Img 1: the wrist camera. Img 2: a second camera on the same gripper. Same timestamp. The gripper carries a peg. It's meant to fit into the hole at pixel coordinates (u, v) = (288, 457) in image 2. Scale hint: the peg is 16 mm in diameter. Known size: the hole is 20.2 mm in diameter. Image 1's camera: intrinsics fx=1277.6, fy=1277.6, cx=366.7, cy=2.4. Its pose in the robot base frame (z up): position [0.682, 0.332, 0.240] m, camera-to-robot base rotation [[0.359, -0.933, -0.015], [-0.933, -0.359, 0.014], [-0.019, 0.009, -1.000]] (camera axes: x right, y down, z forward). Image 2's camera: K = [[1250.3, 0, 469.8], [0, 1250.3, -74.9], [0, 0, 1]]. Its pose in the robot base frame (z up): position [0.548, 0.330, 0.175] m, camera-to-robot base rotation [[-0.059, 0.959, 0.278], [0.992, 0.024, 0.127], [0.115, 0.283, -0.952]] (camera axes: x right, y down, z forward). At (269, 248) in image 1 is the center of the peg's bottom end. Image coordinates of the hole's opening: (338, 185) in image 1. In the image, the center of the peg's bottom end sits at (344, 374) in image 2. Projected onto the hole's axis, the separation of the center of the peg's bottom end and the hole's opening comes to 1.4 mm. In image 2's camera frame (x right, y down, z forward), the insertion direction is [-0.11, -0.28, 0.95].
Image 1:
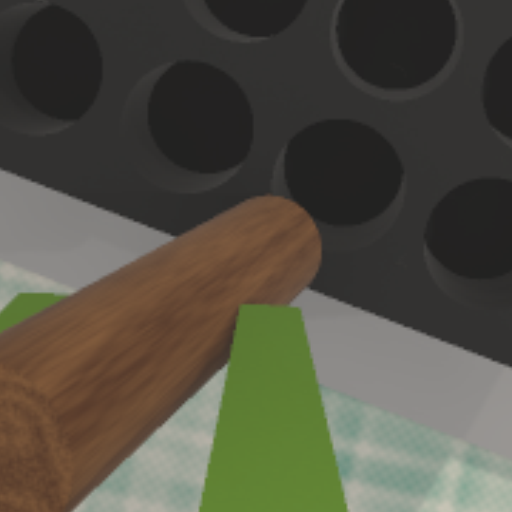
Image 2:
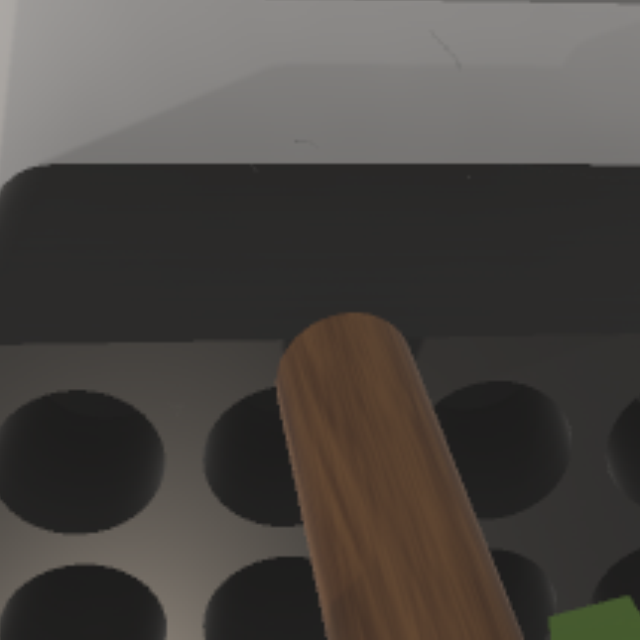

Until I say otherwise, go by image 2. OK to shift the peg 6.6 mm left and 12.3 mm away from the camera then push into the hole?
Not yet. Swing the peg's back end 8.8 deg left and 2.1 deg away from the camera, pivoting on its leading end. Then make that move, and slide it straight in.
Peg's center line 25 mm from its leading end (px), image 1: (221, 283)
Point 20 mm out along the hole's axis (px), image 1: (332, 208)
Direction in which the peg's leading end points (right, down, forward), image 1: [0.17, 0.01, 0.98]
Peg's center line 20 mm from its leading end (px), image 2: (378, 488)
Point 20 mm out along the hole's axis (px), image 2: (284, 589)
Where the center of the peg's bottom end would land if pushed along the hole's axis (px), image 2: (344, 367)
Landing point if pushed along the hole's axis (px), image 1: (270, 246)
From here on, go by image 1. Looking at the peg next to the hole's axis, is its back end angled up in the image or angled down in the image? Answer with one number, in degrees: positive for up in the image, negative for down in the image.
1.0
